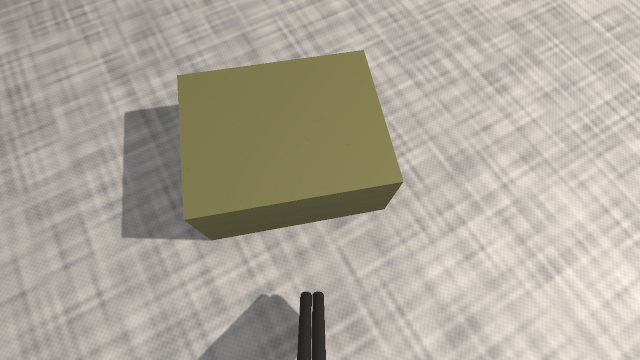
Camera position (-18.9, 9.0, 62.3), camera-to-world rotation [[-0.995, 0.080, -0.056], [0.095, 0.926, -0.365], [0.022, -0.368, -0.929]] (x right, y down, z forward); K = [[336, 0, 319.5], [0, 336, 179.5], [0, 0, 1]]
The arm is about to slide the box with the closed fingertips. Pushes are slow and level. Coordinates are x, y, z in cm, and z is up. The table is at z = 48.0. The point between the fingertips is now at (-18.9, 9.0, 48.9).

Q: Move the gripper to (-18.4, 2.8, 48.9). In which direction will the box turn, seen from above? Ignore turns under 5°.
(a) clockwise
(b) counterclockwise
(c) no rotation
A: c

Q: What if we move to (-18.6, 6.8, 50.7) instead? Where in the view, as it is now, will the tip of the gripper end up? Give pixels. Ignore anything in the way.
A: (298, 246)

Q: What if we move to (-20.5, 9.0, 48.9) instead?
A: (354, 309)

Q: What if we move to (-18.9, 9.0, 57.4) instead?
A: (311, 314)
